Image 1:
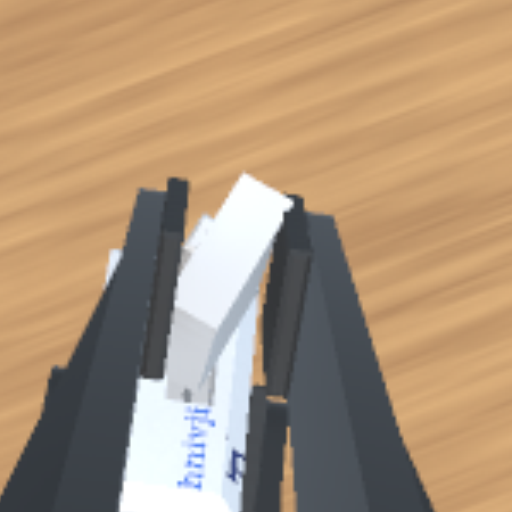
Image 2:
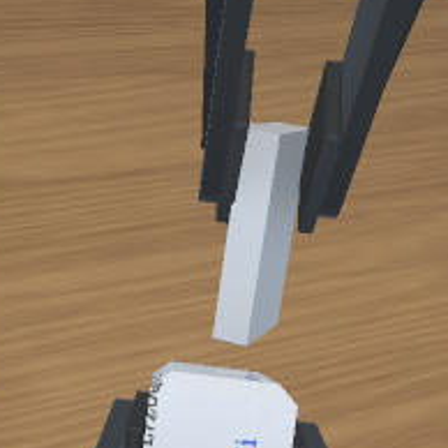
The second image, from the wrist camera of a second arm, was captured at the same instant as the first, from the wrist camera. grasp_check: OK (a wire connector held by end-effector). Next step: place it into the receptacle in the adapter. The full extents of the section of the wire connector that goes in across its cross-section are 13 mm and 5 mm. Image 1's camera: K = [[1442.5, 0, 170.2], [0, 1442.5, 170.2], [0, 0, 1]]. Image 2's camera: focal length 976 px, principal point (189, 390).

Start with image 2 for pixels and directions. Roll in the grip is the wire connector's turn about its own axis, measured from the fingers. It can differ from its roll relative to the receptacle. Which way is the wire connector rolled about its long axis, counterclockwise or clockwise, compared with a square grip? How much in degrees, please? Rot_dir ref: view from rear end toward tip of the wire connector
clockwise, 23 degrees
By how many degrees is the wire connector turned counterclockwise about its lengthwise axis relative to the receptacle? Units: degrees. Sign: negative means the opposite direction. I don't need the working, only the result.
-23
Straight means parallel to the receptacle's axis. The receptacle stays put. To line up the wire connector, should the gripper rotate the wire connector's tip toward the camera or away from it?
Rotate the tip 17° toward the camera.
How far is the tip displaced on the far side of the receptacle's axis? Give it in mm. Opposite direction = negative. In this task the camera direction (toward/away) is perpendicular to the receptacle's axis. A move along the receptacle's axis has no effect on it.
-1.2
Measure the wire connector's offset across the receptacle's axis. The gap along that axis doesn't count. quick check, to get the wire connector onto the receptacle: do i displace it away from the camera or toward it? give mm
away from the camera, 1.2 mm
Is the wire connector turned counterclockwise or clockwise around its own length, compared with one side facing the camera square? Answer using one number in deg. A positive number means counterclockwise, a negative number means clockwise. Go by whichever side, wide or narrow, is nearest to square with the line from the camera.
-18
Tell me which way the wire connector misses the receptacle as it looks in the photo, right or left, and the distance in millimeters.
Right, 0.9 millimeters
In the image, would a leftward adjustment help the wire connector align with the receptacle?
Yes
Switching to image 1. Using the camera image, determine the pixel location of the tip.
(206, 334)
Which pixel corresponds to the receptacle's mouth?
(194, 351)
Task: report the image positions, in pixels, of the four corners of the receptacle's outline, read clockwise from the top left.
(177, 300), (223, 306), (212, 406), (164, 399)
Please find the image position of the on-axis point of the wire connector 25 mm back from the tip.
(227, 261)
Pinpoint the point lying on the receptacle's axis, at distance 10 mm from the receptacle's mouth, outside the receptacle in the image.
(204, 302)
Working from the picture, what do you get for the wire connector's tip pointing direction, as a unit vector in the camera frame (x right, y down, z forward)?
[-0.05, 0.38, 0.92]
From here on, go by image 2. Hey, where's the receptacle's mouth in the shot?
(233, 372)
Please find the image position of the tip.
(245, 332)
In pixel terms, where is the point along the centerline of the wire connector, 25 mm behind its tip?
(273, 154)
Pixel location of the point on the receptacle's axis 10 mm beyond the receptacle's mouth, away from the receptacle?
(242, 303)
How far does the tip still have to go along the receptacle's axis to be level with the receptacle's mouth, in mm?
5.9 mm
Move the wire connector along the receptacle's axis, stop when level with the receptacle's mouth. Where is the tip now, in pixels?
(240, 373)
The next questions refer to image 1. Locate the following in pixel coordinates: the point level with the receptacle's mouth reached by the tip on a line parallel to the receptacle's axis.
(200, 362)
